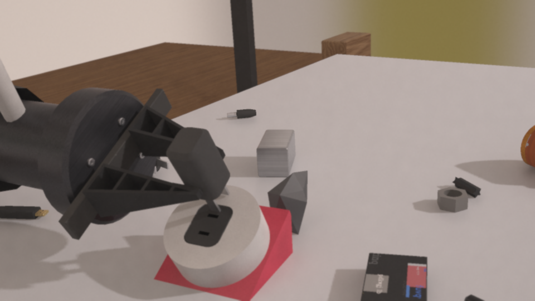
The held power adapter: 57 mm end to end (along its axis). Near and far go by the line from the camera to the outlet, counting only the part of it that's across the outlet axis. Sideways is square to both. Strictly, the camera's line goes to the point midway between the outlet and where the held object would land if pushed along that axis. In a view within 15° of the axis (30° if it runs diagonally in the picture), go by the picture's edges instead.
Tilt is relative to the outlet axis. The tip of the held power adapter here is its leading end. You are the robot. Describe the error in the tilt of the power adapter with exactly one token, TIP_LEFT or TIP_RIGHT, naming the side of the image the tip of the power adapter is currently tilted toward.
TIP_RIGHT

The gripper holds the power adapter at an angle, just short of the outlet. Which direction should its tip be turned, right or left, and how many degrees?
Left, 2 degrees

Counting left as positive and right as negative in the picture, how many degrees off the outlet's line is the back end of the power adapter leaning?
2°

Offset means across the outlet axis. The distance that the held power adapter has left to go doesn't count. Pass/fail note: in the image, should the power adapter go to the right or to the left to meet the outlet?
To the left

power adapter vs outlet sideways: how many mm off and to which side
12.6 mm, right

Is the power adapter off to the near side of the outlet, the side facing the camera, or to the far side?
far
